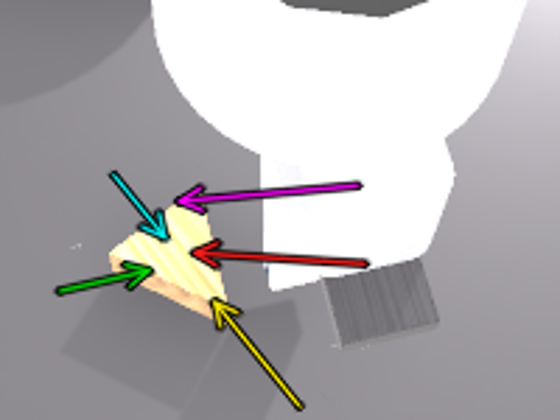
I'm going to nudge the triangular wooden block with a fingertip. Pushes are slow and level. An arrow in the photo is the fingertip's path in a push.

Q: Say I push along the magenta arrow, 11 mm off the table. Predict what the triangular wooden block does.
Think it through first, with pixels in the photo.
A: The push goes from (358, 185) to (179, 201).
In the photo, it goes mostly left.
The center of mass is at (179, 258). Projected to the push's height, it's at (178, 254).
The push's line passes above the center of mass.
Pushing left, above the center of mass, turns it counterclockwise.
Answer: It slides, and turns counterclockwise by about 40° (seen from above).
